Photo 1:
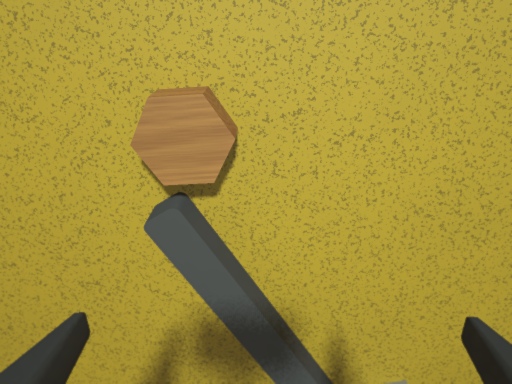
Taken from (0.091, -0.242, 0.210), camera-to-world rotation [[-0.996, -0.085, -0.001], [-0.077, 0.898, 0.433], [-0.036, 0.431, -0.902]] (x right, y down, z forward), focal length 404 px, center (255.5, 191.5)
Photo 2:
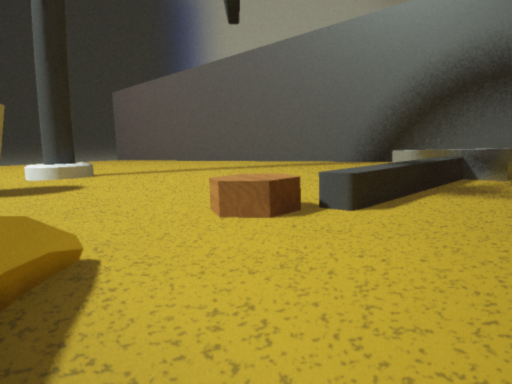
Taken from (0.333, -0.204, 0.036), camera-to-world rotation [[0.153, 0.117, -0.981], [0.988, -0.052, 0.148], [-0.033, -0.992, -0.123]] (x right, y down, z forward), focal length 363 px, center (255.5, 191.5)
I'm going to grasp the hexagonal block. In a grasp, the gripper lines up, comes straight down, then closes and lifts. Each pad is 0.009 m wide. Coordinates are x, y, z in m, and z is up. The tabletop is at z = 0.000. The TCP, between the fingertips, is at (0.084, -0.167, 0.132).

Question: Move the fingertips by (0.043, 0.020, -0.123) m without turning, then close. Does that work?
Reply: No.

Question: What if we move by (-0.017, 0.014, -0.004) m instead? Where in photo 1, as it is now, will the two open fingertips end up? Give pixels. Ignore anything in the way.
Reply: (160, 356) and (503, 361)
